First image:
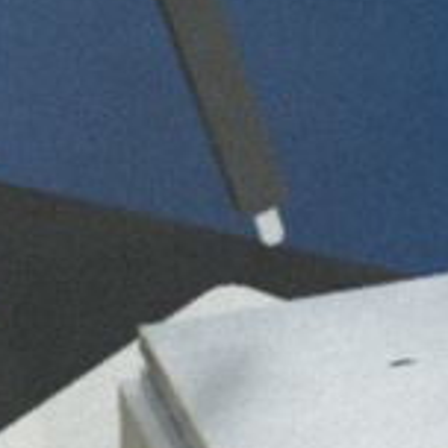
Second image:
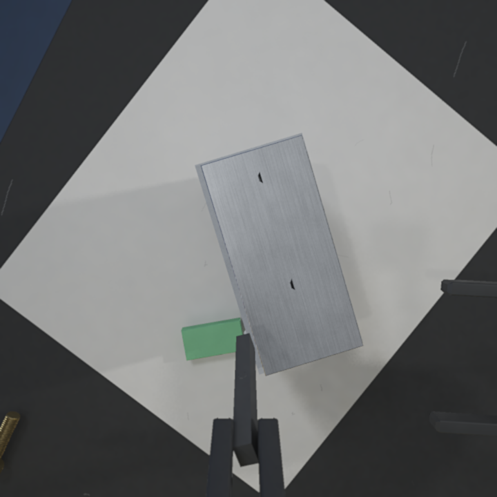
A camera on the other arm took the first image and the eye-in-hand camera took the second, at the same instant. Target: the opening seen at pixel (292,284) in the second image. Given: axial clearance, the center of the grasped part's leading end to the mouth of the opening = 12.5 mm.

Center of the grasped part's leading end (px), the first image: (275, 242)
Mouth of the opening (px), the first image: (401, 362)
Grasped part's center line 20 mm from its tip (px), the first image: (243, 154)
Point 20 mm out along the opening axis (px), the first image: (411, 268)
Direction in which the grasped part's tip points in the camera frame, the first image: [0.32, 0.85, 0.41]
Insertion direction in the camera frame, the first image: [-0.02, 0.89, 0.45]
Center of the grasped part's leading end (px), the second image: (245, 332)
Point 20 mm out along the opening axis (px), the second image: (298, 290)
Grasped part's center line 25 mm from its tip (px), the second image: (245, 365)
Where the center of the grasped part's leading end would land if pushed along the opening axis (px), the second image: (244, 326)
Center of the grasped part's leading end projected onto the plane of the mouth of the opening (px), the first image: (272, 296)
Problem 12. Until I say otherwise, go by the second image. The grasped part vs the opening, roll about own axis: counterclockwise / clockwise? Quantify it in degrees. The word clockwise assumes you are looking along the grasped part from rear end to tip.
Unclear from this view: somewhere between 25.0° clockwise and 4.0° counterclockwise. A closer look or another angle would help.
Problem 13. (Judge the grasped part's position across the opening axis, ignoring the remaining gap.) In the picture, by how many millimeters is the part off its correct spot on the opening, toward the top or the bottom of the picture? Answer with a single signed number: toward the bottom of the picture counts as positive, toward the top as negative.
+22 mm
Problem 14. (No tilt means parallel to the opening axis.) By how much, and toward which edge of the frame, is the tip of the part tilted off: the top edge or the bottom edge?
19.9° toward the top edge
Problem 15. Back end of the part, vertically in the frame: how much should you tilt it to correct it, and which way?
19.9°, up
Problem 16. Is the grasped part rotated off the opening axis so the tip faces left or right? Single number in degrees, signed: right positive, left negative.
1.6
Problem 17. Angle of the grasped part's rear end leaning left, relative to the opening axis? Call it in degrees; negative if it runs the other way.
1.6
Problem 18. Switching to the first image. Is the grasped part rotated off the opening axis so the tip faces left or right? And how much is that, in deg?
19.9° right
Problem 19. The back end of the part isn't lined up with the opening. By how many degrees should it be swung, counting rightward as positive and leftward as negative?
+19.9°
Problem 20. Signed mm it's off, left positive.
26 mm
